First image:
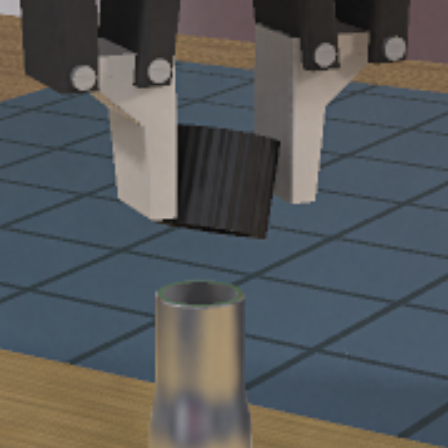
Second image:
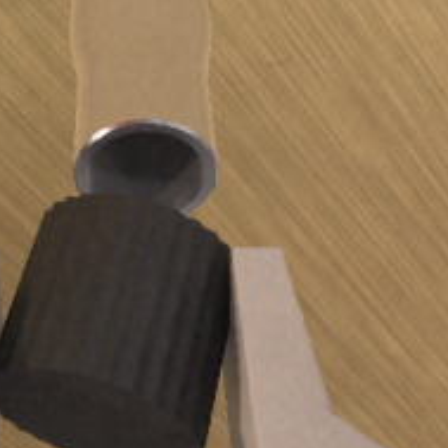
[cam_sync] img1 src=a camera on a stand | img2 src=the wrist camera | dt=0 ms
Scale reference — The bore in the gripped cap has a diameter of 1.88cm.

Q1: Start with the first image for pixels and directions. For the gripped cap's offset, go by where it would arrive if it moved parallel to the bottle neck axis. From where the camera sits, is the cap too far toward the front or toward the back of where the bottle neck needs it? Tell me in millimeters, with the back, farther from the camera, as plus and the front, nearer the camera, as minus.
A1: -0.9 mm

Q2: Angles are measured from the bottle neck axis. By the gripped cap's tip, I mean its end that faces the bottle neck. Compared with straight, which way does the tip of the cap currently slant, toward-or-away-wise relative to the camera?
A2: Toward the camera

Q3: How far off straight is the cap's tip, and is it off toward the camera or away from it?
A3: 19°, toward the camera

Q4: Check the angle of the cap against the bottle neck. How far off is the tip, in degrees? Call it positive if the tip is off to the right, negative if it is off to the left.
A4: -9°

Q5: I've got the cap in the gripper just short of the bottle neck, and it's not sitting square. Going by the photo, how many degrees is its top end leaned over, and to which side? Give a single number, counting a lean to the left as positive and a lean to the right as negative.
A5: -9°
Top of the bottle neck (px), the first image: (200, 293)
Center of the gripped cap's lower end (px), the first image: (208, 229)
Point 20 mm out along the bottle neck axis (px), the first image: (200, 195)
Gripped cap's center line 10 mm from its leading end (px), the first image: (216, 179)
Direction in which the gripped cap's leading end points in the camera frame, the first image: [-0.16, 0.99, -0.04]
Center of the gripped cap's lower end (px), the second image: (138, 251)
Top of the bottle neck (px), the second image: (145, 176)
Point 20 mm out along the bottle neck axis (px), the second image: (151, 309)
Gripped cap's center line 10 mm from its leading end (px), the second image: (115, 336)
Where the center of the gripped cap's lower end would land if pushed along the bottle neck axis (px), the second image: (136, 167)
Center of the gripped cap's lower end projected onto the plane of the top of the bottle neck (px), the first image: (208, 294)

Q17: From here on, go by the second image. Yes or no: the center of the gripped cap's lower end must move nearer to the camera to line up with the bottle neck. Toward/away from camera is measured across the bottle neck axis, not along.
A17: No
